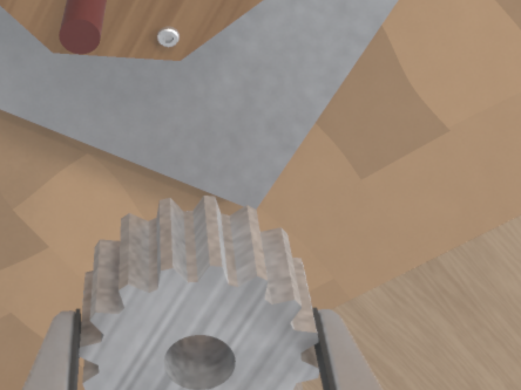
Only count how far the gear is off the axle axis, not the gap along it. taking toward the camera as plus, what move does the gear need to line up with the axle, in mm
+11.0 mm
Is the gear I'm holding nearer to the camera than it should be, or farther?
It's farther than it should be.
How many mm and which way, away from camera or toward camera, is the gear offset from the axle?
11.0 mm away from the camera.
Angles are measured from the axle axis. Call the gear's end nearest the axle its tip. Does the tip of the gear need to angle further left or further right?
Further right
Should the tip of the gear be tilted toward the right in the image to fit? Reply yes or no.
yes
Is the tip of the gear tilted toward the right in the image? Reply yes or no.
no
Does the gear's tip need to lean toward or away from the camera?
It needs to lean toward the camera.
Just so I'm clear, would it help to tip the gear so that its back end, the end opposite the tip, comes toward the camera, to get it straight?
No
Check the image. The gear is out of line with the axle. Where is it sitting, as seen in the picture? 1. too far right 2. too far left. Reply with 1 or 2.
1
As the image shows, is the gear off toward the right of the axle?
Yes
